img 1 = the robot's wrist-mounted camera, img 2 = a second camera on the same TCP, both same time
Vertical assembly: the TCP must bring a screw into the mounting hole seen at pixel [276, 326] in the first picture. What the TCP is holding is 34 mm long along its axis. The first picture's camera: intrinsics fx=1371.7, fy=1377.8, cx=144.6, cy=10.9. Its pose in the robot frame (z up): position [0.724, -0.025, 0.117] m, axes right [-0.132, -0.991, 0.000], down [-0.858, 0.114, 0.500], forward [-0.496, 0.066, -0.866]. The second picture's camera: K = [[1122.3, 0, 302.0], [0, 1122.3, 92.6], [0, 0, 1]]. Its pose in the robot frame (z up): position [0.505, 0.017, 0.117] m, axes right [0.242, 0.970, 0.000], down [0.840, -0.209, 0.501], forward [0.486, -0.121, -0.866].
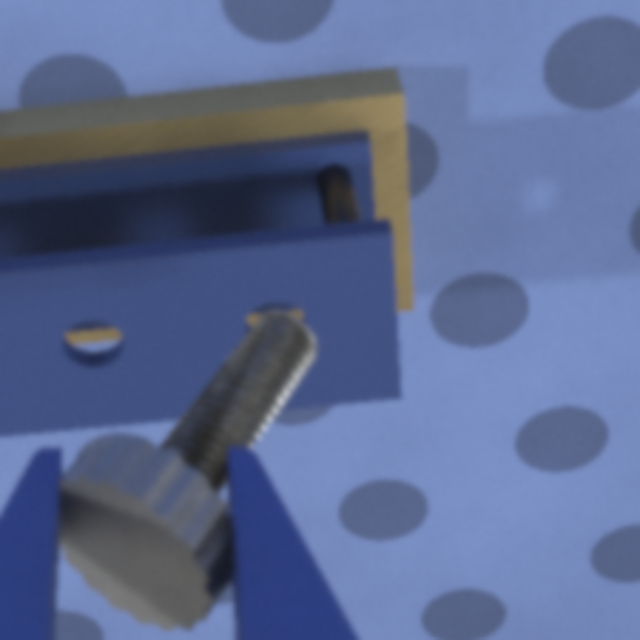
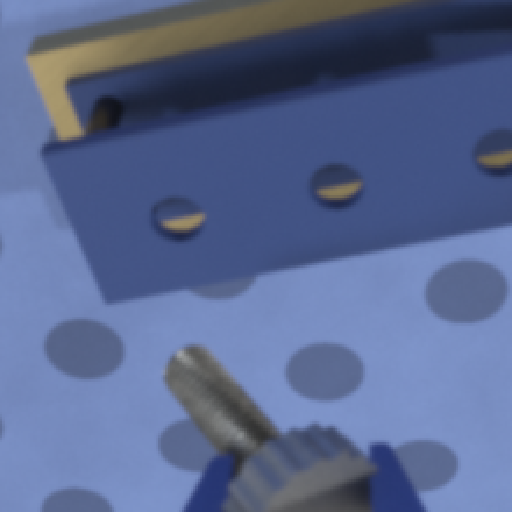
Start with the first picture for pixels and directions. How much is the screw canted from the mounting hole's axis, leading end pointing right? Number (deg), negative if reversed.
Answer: +32

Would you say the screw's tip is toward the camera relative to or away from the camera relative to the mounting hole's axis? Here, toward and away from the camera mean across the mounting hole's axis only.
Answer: toward

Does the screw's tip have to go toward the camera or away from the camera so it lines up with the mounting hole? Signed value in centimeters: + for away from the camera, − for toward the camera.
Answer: +1.4

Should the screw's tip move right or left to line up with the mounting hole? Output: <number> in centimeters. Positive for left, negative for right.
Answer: +0.1

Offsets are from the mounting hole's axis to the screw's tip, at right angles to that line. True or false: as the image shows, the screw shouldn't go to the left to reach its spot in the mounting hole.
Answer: False

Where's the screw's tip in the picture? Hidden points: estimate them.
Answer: [288, 336]

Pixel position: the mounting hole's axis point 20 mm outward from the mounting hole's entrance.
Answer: [290, 444]

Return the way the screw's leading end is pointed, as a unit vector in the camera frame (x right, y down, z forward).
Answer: [0.53, -0.45, 0.72]

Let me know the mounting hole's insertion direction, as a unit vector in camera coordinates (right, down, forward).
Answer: [0.00, -0.50, 0.87]

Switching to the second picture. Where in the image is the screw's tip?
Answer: [186, 367]

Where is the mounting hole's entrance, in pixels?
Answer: [177, 219]

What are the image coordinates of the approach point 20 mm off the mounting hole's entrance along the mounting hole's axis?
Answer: [162, 309]

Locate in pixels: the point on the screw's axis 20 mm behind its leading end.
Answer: [256, 451]

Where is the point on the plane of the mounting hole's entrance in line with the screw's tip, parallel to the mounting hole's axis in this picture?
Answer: [196, 291]

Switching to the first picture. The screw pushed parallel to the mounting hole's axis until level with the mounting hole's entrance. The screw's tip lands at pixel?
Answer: [276, 243]

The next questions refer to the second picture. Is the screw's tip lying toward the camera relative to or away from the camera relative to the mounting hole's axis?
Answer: away
